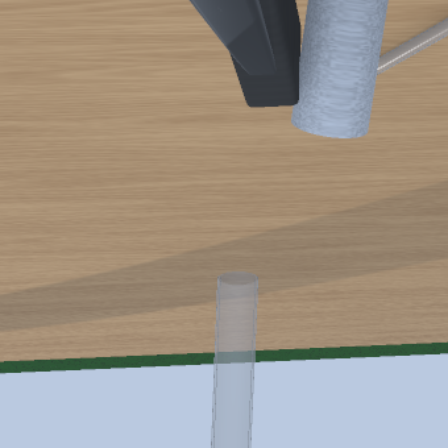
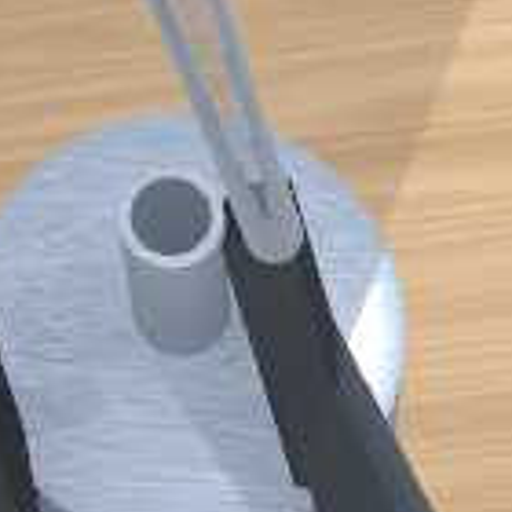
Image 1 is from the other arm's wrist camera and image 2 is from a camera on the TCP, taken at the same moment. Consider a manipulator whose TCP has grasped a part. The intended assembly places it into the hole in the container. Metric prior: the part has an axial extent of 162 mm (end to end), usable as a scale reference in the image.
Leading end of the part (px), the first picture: [238, 278]
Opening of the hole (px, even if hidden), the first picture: [329, 125]
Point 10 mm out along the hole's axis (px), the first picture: [320, 190]
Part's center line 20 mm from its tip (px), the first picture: [232, 414]
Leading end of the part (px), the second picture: [274, 234]
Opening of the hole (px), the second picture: [170, 216]
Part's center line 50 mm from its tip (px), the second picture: [220, 90]
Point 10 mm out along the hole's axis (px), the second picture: [166, 182]
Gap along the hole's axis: 21 mm
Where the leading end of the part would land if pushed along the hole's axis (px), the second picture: [275, 301]
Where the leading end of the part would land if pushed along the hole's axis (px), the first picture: [256, 137]

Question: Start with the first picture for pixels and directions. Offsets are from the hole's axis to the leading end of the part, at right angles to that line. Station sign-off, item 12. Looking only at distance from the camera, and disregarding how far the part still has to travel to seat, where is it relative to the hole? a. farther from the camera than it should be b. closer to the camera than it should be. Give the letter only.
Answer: b

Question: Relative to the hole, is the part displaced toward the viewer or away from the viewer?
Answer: Toward the viewer

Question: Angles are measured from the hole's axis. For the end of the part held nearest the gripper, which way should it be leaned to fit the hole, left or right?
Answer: left

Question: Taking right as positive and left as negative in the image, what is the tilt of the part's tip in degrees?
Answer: -5°

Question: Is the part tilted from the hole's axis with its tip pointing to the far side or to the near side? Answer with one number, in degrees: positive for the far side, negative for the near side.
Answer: +5

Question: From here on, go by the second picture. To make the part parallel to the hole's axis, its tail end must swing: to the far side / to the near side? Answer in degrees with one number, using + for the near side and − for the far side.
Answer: -6

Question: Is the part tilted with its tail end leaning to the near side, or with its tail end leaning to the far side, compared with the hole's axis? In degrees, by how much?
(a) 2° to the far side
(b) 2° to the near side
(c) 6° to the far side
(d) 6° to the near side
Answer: d
